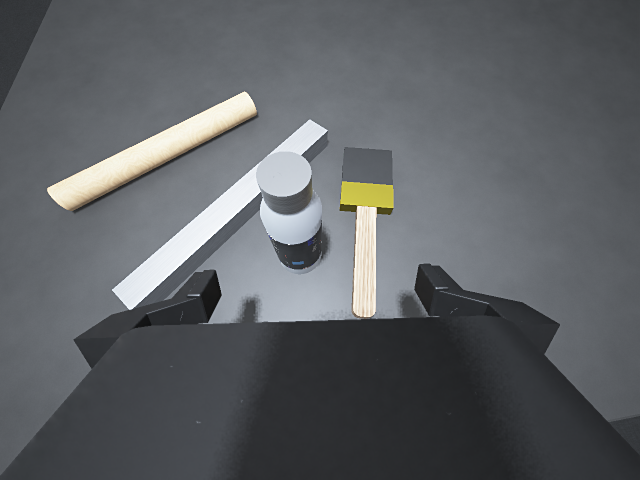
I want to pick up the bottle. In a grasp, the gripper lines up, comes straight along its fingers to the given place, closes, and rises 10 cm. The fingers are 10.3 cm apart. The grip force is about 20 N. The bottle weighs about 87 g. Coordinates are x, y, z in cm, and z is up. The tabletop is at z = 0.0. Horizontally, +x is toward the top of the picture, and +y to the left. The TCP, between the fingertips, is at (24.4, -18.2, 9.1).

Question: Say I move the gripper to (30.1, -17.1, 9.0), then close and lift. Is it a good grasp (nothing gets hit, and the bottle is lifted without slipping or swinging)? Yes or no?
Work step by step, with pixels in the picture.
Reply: Open fingertips: (217, 192) and (385, 188)
Their height above the table: 9.0 cm
Way in: clear.
The fingers overlap it by 3.4 cm from their tips.
Width at the pads: 3.7 cm
Once gripped, the pads press on it about 15° from head-on.
Weight: about 87 g
Center of mass: (295, 228)
The pads can hold that.
Answer: Yes

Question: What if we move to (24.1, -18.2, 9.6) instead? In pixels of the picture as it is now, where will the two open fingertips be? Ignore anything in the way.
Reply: (214, 286) and (420, 280)

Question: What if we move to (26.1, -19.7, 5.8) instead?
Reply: (264, 269) and (418, 265)

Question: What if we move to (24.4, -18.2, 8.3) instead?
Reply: (224, 286) and (410, 281)

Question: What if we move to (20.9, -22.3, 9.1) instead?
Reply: (295, 356) and (514, 349)

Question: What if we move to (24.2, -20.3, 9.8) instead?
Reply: (256, 282) and (463, 277)

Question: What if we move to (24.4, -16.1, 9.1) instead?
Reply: (181, 283) and (377, 277)

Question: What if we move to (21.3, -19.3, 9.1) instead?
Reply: (233, 348) and (449, 341)
